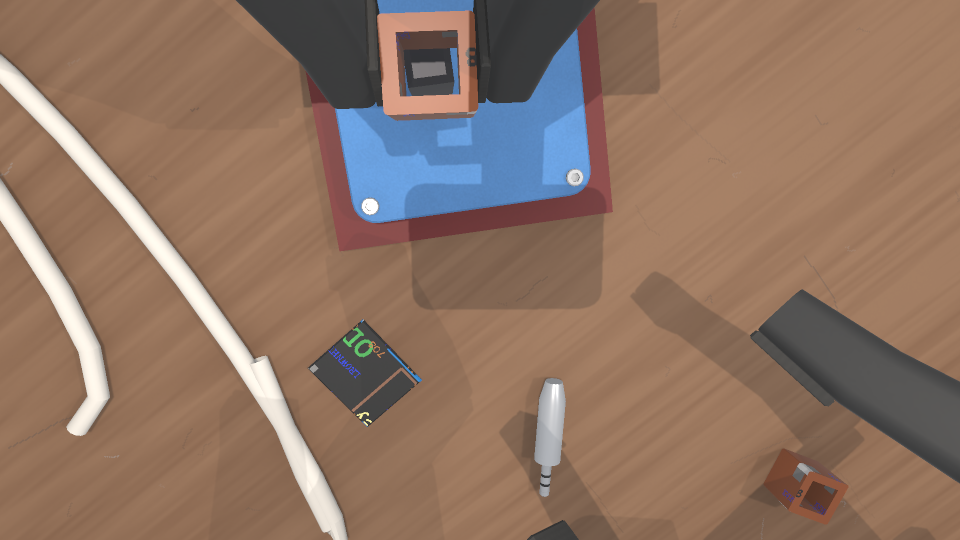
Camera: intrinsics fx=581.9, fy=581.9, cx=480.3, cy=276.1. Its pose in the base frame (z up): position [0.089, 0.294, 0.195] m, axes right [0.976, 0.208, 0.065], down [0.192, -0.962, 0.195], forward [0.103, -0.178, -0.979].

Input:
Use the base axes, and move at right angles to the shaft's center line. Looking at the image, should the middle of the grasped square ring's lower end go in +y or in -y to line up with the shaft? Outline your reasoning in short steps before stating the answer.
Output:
Move right ≈ -0.8 mm, along [0.98, 0.21, 0.00]
Move down in the image ≈ -3.7 mm, along [0.21, -0.98, 0.00]
y: -0.8 × 0.21 + -3.7 × -0.98 = 3.5 mm
So: +y

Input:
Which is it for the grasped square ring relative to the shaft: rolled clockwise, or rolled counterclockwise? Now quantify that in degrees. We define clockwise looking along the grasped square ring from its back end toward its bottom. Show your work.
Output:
Across its bottom, its midline runs from (390, 78) to (473, 75)
Matched to the shaft, that would run from (390, 82) to (472, 71)
So it's rolled about 5° clockwise
So: Clockwise, 5°

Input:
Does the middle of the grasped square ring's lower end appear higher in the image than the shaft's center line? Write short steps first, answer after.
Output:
Bottom at (431, 76), shaft at (427, 59)
Gap along the axis ≈ 2.3 mm
Pushed straight on, it lands at (432, 78)
Its miss has a component of 18.9 px down in the image
Scale that way ≈ 5.15 px/mm
Offset = 18.9 / 5.15 = 3.7 mm
So: No

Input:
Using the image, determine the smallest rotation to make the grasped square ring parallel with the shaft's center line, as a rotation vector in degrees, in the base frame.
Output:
[-1, 1, 0]

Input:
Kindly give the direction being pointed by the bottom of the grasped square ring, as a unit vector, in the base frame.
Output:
[0.02, 0.01, -1.00]

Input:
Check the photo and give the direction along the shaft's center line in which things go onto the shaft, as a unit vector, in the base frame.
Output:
[0.00, 0.00, -1.00]

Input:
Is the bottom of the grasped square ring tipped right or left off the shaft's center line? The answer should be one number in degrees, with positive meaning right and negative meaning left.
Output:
1

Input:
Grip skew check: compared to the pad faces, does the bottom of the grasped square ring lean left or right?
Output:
Right
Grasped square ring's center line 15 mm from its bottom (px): (428, 65)
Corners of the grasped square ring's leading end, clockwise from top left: (387, 34), (471, 31), (474, 117), (393, 121)
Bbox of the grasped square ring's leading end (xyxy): [387, 31, 474, 121]
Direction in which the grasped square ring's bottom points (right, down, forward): [-0.05, -0.20, 0.98]
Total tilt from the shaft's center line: 1°
